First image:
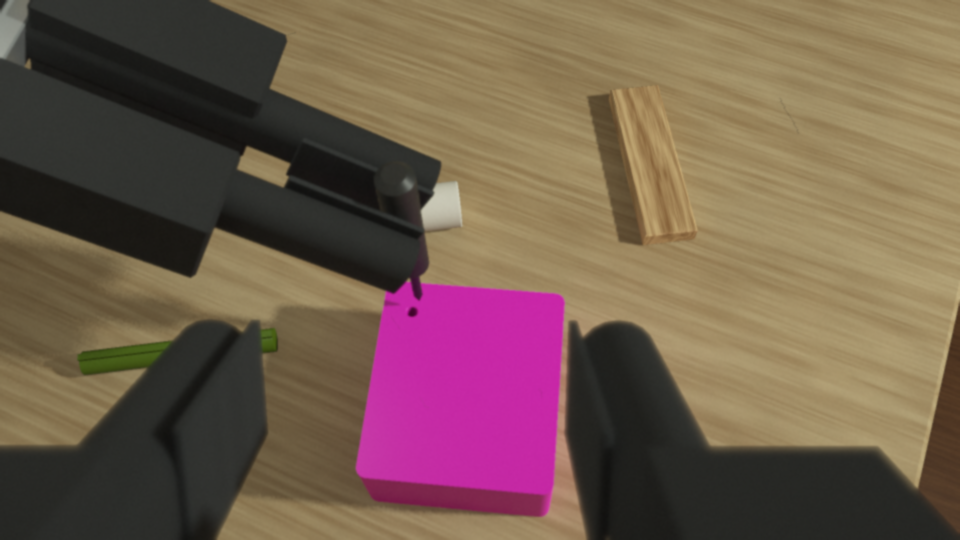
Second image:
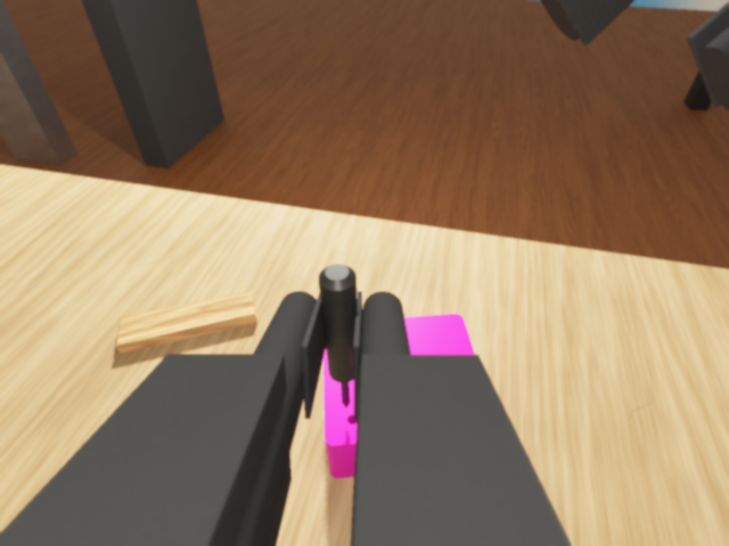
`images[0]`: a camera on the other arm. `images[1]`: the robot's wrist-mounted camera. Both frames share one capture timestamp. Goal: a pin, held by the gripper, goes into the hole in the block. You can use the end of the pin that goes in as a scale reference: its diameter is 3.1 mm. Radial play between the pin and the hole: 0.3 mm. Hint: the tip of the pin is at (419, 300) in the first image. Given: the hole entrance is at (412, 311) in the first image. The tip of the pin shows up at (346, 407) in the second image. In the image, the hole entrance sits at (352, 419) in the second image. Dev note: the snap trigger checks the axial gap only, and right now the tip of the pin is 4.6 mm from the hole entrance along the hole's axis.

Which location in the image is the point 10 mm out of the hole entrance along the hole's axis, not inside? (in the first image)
(409, 298)
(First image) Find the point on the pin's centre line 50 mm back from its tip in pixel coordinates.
(402, 219)
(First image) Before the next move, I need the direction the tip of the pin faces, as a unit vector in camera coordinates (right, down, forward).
[0.03, 0.47, 0.88]
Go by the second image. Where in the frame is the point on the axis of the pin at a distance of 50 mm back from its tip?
(340, 323)
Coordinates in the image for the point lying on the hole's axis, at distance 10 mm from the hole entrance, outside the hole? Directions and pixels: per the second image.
(351, 406)
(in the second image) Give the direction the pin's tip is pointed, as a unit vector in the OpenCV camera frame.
[-0.01, 0.74, 0.68]
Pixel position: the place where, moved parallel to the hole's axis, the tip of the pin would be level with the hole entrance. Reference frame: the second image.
(346, 413)
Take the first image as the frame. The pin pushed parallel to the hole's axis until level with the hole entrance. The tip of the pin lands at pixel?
(420, 306)
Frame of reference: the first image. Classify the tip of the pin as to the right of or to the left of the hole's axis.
Right
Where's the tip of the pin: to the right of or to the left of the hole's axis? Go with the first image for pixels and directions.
Right
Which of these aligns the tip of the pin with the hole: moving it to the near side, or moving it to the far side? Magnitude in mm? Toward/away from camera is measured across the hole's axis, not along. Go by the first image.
Near side, 1.1 mm
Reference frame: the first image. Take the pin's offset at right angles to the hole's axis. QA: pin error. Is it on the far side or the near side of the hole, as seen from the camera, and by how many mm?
Far side, 1.1 mm
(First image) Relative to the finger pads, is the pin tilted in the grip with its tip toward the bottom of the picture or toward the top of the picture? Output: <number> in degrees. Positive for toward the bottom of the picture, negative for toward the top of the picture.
0.0
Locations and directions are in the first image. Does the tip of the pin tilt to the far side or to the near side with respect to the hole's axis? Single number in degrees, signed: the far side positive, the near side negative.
0.0
